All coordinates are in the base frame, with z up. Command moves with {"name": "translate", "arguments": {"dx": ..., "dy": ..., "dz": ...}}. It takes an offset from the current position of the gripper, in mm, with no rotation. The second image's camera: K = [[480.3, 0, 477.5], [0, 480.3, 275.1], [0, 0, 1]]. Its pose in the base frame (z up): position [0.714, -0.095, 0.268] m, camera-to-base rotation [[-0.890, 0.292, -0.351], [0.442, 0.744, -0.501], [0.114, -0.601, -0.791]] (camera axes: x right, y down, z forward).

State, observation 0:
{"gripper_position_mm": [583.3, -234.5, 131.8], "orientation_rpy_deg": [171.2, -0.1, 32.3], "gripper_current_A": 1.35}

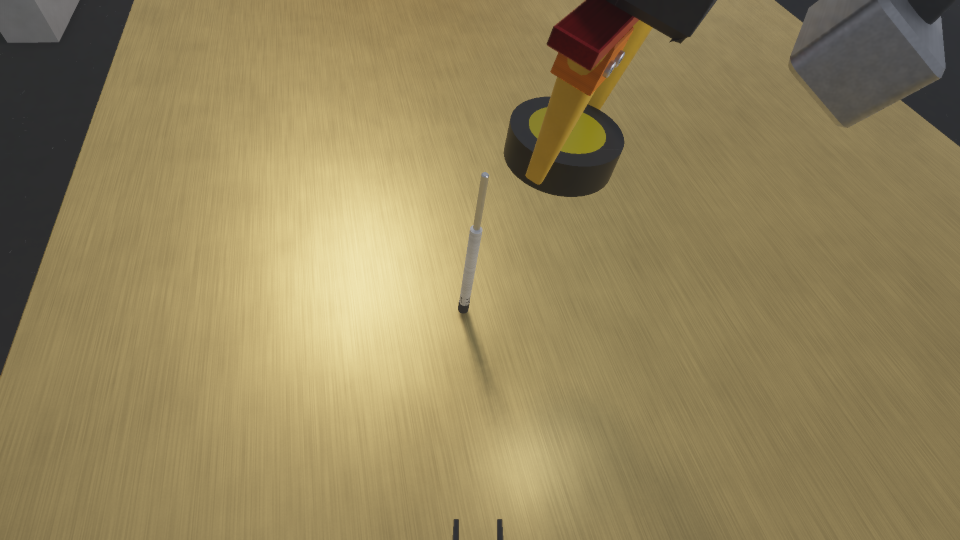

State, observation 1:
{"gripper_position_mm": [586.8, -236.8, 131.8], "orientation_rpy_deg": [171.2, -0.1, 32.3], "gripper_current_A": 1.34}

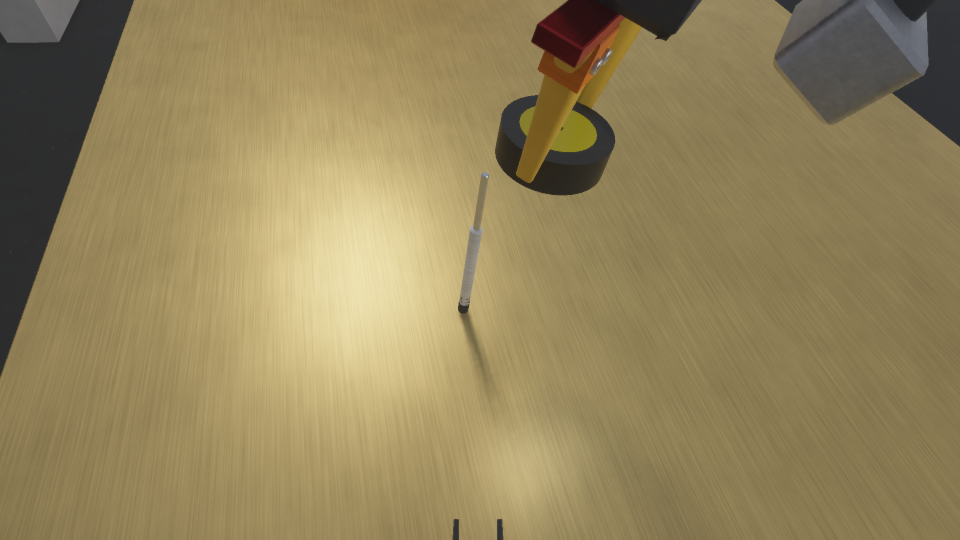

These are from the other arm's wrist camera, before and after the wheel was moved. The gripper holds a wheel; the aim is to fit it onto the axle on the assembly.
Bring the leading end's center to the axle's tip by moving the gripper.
{"name": "translate", "arguments": {"dx": 30.0, "dy": -6.7, "dz": -6.2}}

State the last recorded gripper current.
1.34 A

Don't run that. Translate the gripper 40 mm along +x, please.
{"name": "translate", "arguments": {"dx": 40.0, "dy": 0.0, "dz": 0.0}}
